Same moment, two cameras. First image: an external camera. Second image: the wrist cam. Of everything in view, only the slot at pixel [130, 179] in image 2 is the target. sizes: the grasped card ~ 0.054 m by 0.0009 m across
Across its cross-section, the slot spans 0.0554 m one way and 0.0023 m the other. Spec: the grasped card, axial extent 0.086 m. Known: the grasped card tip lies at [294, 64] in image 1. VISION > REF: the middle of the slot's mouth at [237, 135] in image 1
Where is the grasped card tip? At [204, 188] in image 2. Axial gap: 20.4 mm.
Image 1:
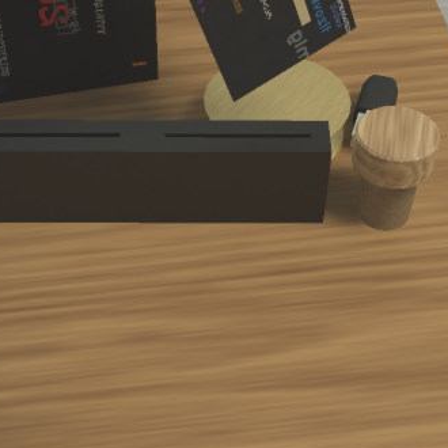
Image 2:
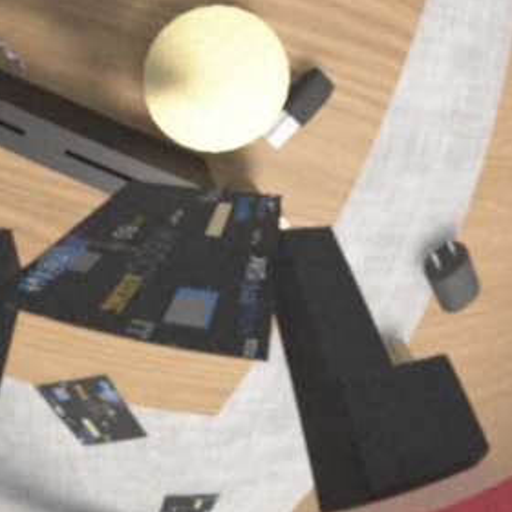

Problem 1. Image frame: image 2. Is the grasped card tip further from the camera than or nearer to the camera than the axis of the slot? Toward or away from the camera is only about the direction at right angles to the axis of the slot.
Nearer
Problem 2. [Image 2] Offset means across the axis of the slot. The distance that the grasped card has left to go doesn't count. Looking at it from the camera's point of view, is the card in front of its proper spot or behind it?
front
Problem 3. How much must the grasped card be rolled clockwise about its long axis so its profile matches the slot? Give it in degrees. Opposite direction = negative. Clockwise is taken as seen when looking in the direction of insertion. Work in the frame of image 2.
25
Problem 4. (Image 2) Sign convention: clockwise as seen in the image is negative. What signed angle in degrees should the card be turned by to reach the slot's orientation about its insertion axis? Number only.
-25
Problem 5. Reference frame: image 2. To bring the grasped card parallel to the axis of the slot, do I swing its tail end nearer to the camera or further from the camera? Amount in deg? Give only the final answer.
Further, 10°
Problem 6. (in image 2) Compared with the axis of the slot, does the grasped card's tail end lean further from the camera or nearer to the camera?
Nearer
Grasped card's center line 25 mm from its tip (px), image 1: [275, 11]
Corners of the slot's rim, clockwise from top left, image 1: [165, 132], [310, 133], [310, 137], [165, 136]
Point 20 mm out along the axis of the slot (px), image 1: [239, 92]
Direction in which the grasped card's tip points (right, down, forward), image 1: [0.34, 0.58, 0.74]
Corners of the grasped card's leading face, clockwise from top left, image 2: [134, 180], [278, 194], [277, 196], [134, 182]
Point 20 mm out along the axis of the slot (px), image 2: [129, 203]
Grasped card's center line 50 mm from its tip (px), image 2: [166, 250]
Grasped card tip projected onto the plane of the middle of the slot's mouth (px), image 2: [197, 165]
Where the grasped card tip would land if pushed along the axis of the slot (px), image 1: [291, 107]
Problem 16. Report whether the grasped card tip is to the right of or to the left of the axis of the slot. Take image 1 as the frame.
Right
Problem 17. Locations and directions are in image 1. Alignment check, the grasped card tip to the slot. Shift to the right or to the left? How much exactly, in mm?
Left, 20.0 mm
